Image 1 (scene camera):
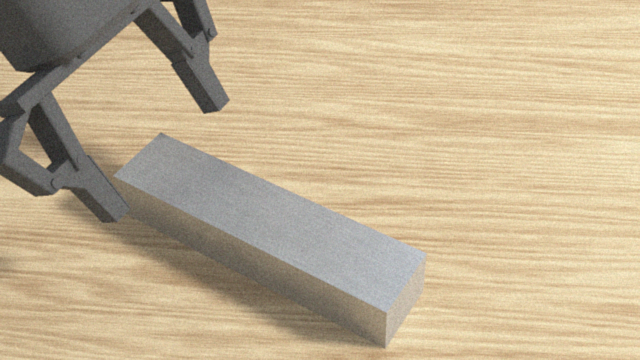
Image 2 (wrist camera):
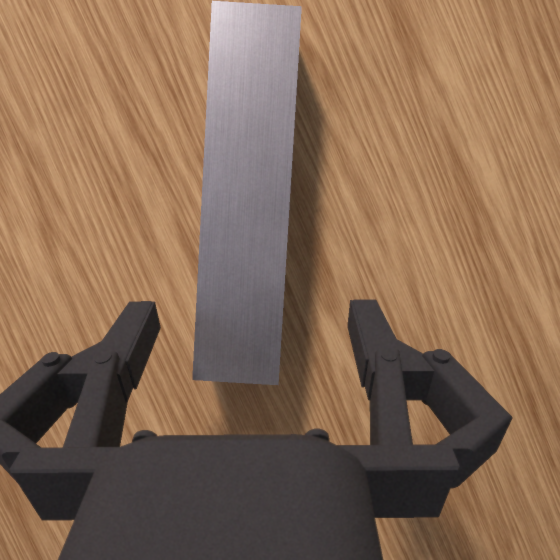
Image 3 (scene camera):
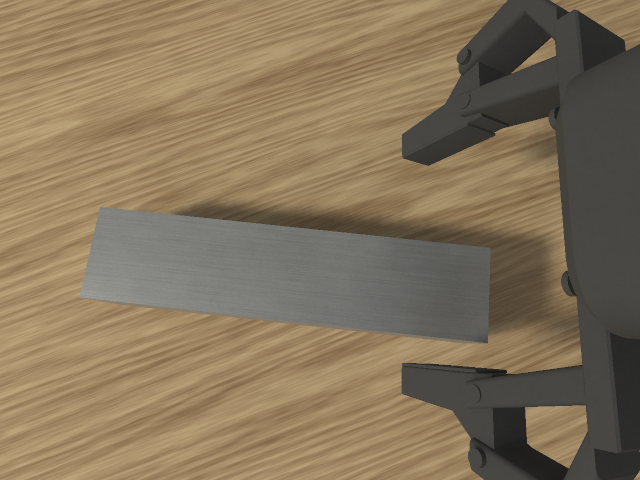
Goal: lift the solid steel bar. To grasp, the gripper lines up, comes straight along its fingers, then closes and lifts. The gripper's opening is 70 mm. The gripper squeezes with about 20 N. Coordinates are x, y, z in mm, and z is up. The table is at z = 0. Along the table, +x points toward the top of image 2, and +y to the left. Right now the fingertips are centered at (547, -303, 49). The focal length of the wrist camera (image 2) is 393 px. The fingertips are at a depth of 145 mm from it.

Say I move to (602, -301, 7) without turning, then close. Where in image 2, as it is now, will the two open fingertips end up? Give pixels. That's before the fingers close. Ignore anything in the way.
(180, 185) and (330, 183)

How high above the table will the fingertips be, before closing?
7 mm

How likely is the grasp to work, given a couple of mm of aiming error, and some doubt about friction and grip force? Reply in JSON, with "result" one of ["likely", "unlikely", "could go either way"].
{"result": "likely"}

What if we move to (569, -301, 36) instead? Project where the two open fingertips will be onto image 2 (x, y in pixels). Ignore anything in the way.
(161, 255) and (338, 253)

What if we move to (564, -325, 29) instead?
(225, 266) and (394, 264)

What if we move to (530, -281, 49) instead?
(98, 360) and (288, 358)

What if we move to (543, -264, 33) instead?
(76, 319) and (247, 318)

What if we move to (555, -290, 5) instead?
(158, 285) and (305, 284)

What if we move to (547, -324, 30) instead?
(223, 307) and (391, 306)

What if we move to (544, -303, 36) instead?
(168, 317) and (342, 316)

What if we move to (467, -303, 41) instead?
(167, 512) and (343, 511)
